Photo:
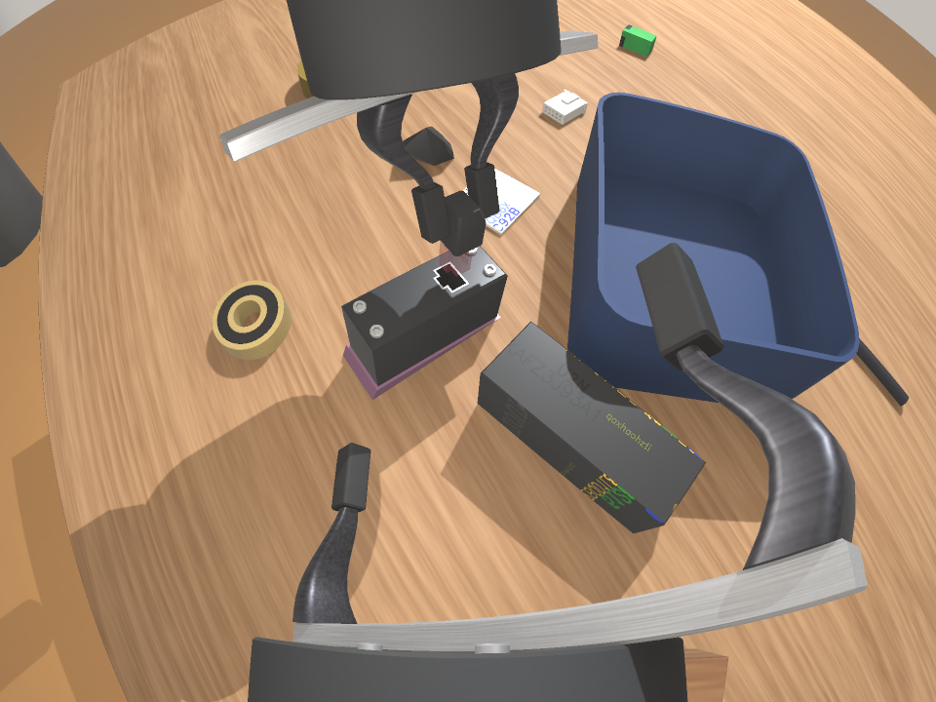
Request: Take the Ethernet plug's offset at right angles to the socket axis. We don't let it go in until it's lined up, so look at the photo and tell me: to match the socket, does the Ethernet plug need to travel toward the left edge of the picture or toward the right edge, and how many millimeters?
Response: Toward the left edge, 1 mm
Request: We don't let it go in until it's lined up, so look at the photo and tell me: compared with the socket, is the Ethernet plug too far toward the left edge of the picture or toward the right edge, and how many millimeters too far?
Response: Toward the right edge, 1 mm
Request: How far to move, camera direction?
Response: 2 mm away from the camera.
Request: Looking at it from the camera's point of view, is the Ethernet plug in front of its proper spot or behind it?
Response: front
